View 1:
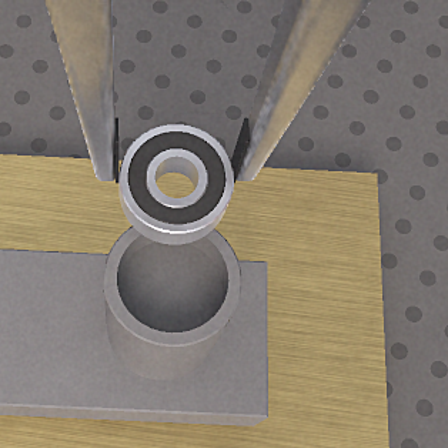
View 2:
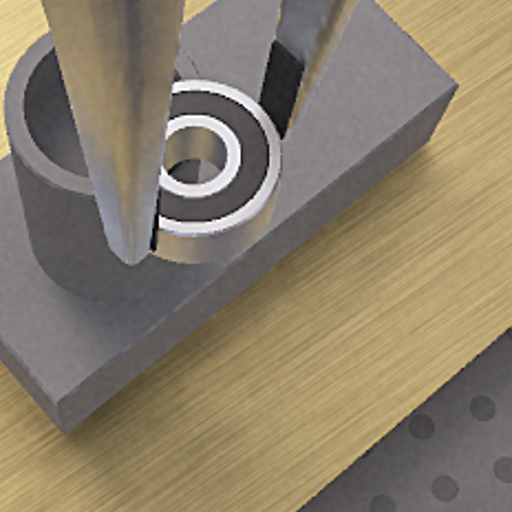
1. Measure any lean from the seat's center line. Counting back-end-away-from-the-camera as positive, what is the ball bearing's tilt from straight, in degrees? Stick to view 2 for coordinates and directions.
3 degrees
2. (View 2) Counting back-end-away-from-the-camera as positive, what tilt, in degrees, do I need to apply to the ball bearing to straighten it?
-3 degrees
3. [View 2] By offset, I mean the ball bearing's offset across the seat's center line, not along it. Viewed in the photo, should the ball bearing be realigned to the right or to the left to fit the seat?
Left
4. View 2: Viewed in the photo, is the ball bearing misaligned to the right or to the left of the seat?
Right
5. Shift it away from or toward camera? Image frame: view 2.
Away
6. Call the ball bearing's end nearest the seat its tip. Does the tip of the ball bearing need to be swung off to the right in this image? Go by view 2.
No.
